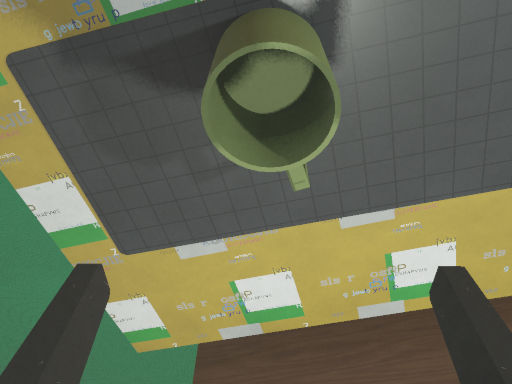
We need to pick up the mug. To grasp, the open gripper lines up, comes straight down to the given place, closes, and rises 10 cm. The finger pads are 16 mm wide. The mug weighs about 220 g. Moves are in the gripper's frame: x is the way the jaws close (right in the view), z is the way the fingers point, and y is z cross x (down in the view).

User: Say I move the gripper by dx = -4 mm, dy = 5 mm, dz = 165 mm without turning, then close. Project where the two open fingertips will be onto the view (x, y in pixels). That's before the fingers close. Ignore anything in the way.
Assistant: (179, 96) and (341, 96)

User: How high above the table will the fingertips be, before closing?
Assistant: 49 mm

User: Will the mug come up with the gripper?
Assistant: Yes.
